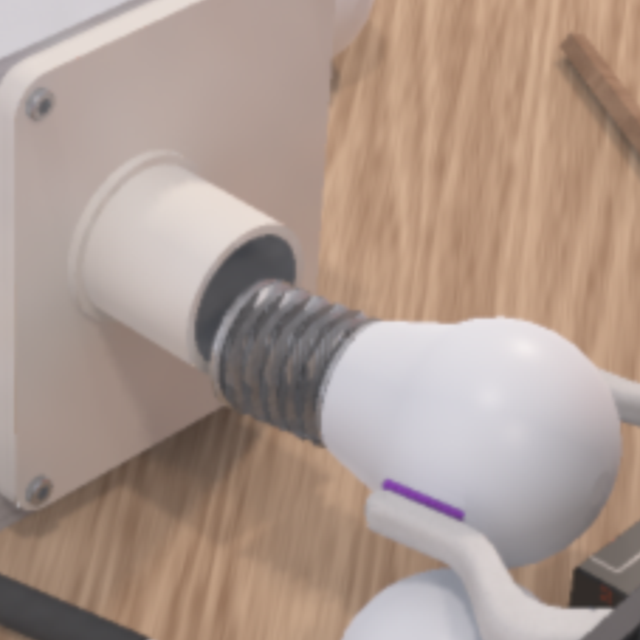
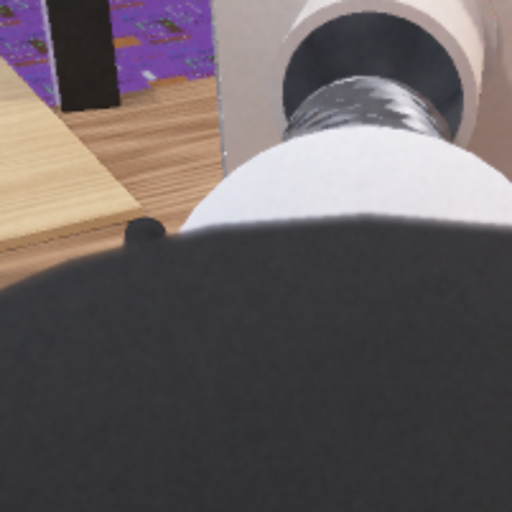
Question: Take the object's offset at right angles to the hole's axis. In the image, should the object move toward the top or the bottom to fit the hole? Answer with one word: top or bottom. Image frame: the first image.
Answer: top
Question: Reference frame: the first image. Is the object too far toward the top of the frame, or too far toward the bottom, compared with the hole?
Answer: Too far toward the bottom
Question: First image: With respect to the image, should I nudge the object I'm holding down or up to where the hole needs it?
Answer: up
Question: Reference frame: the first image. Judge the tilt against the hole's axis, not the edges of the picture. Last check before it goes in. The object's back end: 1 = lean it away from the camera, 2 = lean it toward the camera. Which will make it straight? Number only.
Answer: 2
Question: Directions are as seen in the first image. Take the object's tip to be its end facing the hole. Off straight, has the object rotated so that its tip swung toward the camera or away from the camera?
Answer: Toward the camera
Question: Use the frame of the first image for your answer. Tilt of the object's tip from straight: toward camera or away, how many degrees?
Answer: Toward, 3.0°
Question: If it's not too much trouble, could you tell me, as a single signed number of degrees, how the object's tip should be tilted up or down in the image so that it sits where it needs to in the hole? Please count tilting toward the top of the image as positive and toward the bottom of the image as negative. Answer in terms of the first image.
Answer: +7.3°
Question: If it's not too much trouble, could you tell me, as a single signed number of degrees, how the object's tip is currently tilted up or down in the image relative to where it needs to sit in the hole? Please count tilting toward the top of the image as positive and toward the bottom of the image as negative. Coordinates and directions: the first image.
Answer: -7.3°
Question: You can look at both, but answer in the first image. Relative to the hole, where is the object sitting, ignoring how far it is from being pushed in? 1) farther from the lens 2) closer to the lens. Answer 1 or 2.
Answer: 1
